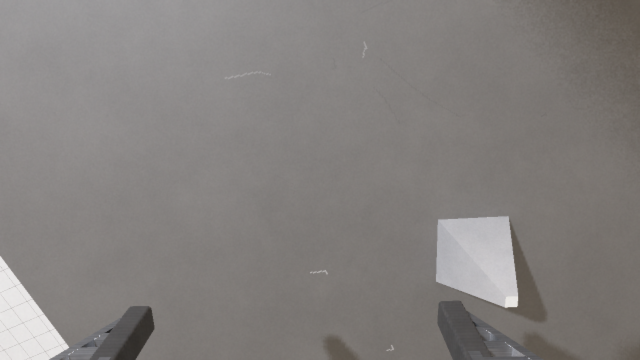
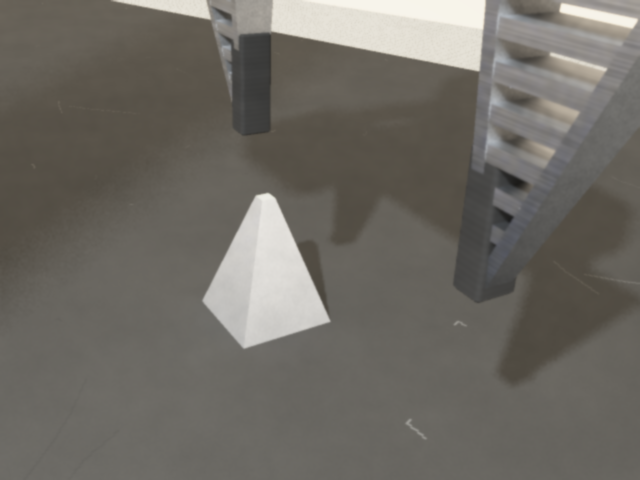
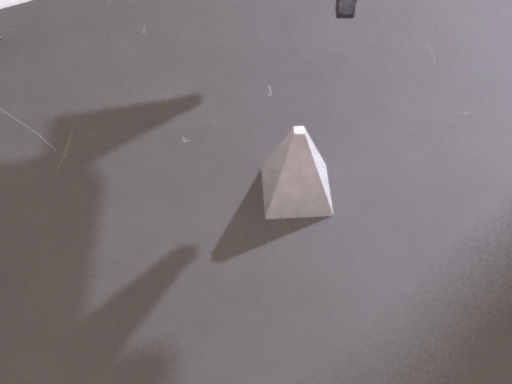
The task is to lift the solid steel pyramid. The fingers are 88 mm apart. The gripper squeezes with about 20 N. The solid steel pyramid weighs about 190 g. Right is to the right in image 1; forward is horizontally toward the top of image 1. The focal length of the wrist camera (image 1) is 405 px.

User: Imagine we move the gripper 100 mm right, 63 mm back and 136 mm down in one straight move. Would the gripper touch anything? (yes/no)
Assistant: yes

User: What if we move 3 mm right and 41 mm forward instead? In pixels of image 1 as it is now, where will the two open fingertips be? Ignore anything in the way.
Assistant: [146, 191] and [460, 185]

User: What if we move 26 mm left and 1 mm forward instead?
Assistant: [69, 313] and [352, 309]

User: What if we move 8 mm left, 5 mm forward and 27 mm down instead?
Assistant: [158, 260] and [396, 256]

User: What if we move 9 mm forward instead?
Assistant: [150, 291] and [440, 286]

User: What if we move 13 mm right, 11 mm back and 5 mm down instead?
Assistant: [204, 335] and [471, 331]

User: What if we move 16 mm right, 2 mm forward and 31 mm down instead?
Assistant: [226, 263] and [457, 259]

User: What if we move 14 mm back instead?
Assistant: [158, 354] and [433, 350]
